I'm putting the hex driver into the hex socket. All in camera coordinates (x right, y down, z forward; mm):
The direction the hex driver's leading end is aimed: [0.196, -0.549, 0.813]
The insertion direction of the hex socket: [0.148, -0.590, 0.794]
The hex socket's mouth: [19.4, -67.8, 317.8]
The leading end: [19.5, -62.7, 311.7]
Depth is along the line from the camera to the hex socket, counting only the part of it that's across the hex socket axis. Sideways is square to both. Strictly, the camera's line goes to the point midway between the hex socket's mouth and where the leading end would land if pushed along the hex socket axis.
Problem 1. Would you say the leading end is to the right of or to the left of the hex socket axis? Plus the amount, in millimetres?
right, 1 mm

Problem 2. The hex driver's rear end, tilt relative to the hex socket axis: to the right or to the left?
left

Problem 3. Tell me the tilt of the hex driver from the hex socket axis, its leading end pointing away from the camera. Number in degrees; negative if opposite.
2
